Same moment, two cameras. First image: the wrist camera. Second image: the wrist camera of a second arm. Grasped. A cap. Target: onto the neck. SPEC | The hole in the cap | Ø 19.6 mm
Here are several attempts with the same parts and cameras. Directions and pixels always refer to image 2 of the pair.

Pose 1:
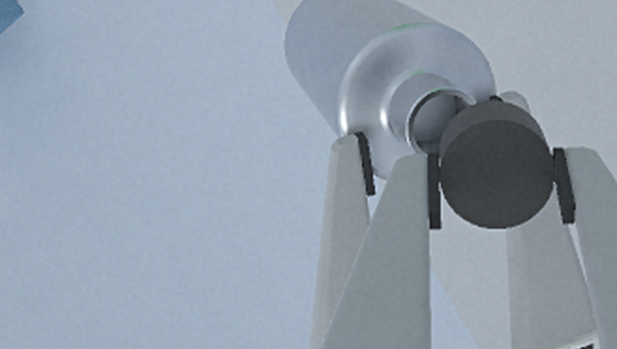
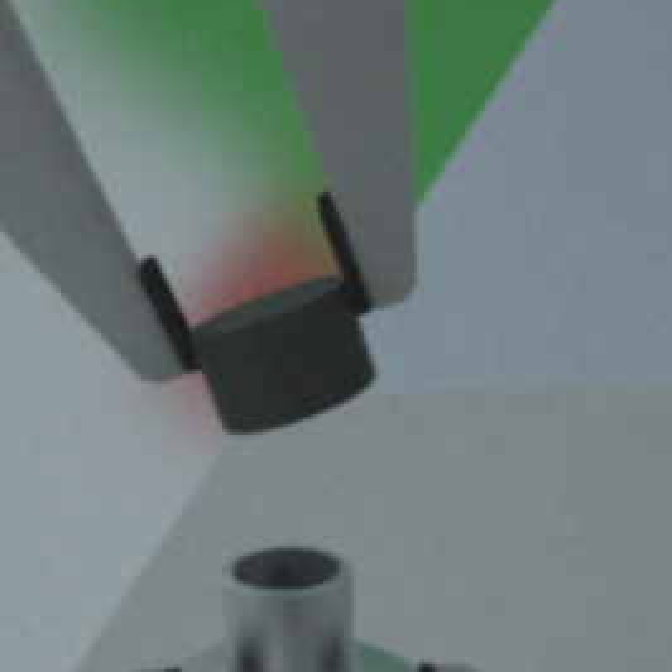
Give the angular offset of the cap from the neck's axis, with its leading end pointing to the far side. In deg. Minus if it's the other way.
-1
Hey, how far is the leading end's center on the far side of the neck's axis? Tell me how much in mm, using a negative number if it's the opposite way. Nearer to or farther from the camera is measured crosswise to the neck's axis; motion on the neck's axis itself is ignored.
1
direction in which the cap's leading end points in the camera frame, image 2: [0.35, 0.90, 0.28]

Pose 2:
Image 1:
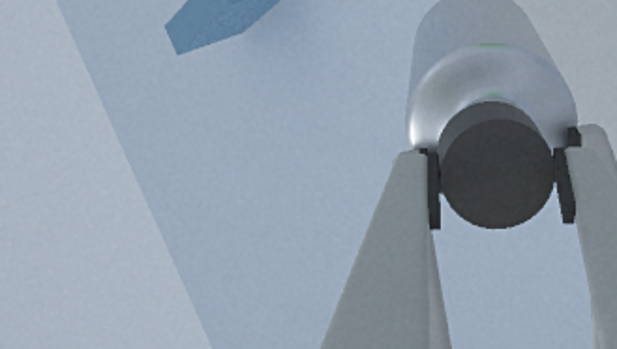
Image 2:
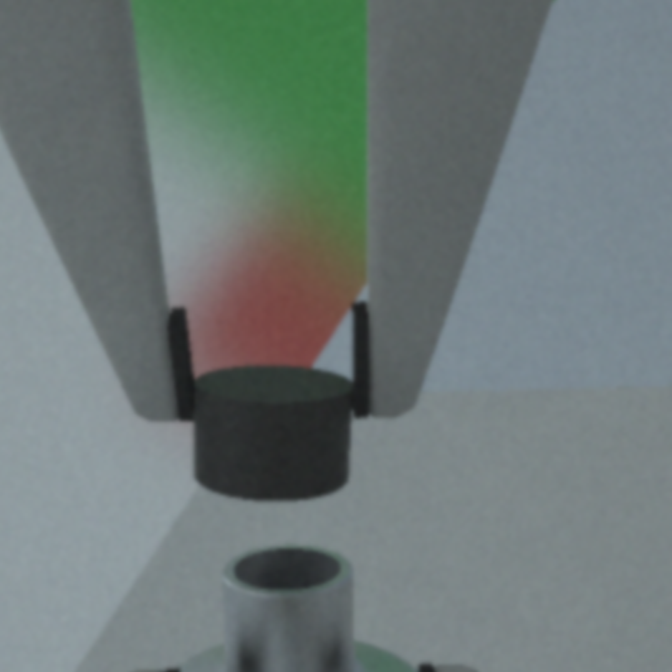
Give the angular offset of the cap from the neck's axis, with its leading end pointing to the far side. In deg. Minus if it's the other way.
-1
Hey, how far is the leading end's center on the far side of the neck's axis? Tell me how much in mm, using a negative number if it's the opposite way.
5
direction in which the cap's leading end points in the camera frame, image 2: [-0.01, 0.95, 0.32]

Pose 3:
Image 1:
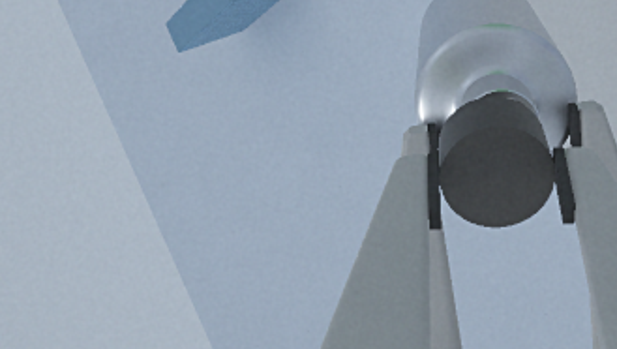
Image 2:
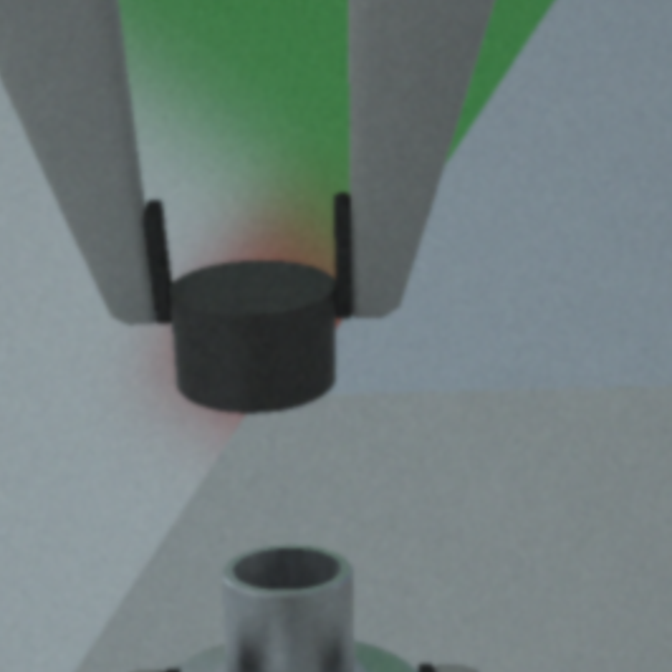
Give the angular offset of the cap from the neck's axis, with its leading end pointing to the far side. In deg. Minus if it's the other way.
9
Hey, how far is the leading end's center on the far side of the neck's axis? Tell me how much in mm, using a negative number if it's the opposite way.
5
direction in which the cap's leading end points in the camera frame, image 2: [0.05, 0.88, 0.48]

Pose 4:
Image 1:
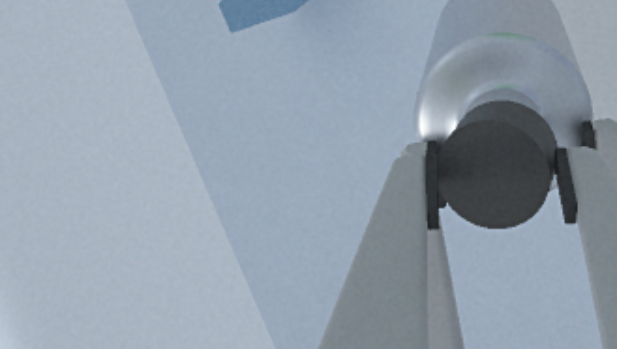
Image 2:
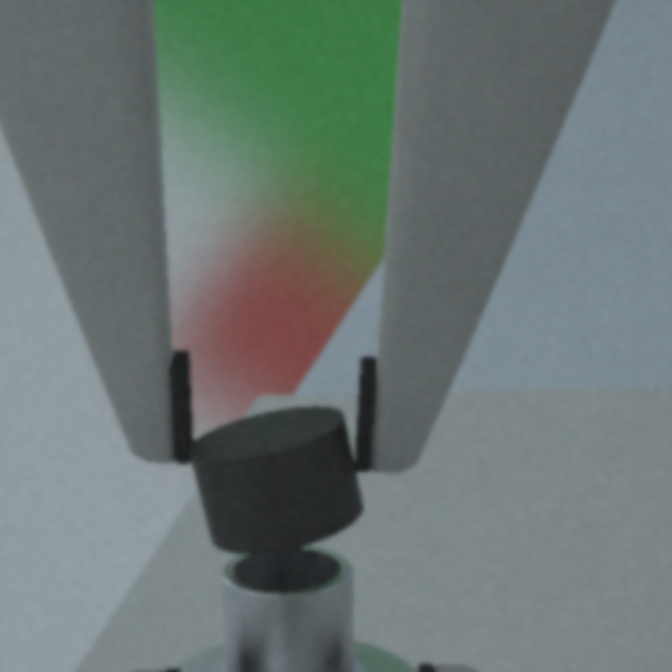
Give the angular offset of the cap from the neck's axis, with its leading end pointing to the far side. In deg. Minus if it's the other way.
-1
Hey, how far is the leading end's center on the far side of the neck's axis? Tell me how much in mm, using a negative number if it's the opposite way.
2
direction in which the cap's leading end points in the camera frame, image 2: [0.23, 0.93, 0.29]

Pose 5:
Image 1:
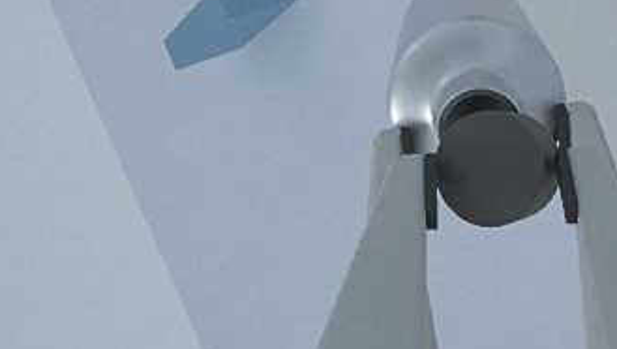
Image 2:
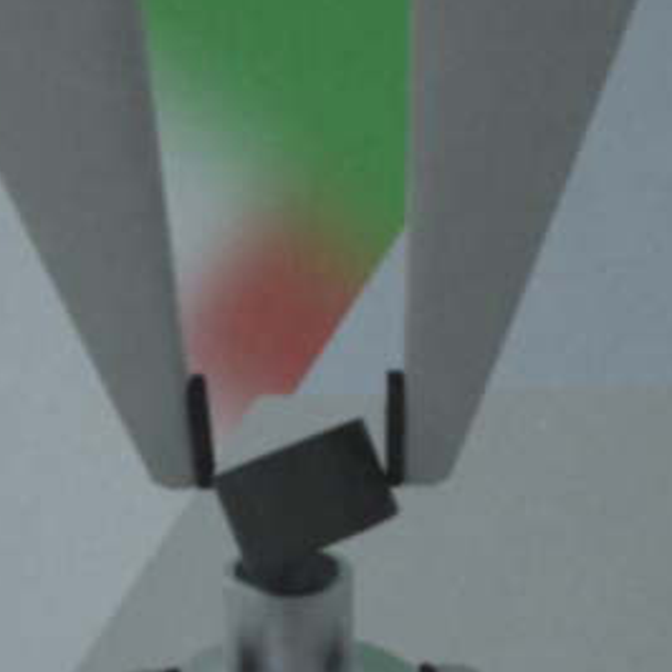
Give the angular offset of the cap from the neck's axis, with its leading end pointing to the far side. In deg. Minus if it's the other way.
-18
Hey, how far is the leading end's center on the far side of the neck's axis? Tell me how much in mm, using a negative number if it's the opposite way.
-6
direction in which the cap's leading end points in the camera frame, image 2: [0.37, 0.93, 0.00]
